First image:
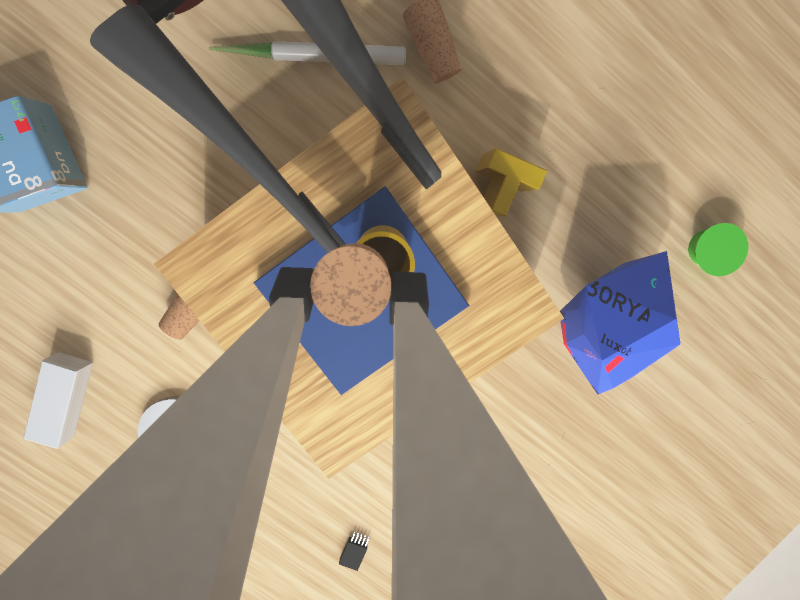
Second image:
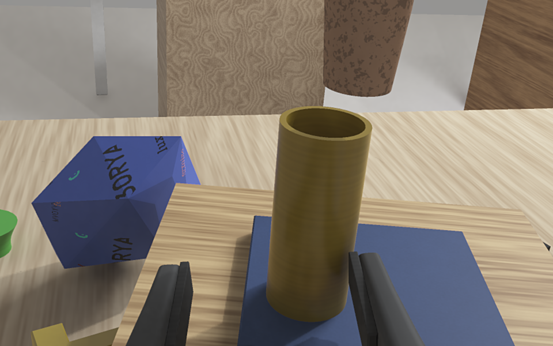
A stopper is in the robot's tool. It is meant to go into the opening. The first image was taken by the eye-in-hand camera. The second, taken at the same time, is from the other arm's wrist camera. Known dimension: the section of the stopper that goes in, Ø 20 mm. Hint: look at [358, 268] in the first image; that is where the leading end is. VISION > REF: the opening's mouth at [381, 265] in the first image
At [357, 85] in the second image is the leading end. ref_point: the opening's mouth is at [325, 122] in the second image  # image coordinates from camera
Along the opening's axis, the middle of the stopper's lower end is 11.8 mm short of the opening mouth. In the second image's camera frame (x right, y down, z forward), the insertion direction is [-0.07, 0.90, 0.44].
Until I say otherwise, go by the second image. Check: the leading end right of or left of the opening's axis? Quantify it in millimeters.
Right, 6.6 mm
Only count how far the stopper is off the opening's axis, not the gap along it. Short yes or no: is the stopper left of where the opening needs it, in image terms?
No
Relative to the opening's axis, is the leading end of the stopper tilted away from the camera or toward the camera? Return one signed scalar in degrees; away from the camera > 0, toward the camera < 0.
0
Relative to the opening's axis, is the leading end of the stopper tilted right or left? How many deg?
0 degrees
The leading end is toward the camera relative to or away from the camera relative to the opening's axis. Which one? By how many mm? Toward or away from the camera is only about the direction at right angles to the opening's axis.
Toward, 3.9 mm
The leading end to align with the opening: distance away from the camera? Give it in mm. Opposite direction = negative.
3.9
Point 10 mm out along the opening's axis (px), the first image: [381, 268]
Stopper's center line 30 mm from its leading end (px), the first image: [353, 281]
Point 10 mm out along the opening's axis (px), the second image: [330, 84]
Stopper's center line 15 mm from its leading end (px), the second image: [365, 23]
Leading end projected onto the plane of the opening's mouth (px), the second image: [351, 130]
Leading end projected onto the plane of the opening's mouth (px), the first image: [360, 264]
